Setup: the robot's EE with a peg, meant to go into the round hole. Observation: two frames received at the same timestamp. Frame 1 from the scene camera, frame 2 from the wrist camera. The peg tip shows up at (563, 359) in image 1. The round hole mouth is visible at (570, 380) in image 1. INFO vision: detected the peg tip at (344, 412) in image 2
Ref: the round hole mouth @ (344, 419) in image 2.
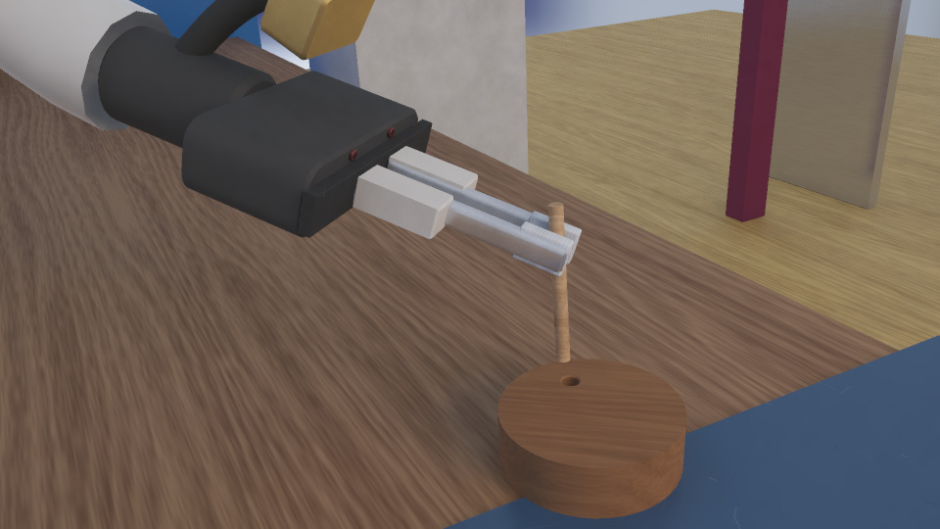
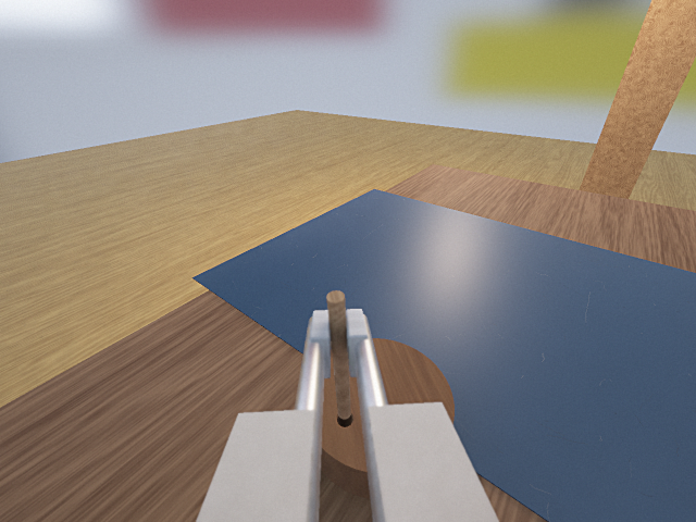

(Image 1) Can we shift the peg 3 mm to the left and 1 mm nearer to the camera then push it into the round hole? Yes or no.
No. That move goes the wrong way. Swing the peg's top 2° to the right and 2° nearer to the camera, pivoting on its leading end. Move the peg 3 mm to the right and 1 mm nearer to the camera. Then slide it straight in.
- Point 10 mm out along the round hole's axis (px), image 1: (570, 360)
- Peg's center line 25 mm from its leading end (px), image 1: (560, 306)
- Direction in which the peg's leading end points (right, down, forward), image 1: [0.08, 0.92, 0.37]
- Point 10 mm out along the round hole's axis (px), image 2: (344, 406)
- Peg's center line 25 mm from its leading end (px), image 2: (341, 379)
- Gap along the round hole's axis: 10 mm
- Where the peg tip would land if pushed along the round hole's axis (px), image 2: (344, 425)
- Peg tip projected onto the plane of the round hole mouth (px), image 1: (563, 379)
